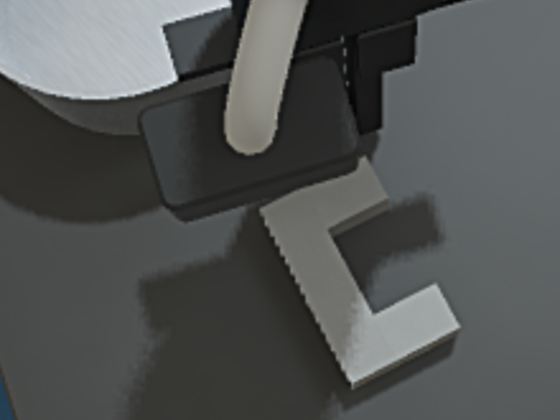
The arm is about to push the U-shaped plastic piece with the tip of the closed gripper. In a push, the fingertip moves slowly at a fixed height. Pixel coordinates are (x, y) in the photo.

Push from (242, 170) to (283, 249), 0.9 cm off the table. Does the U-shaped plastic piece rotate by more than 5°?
Yes.
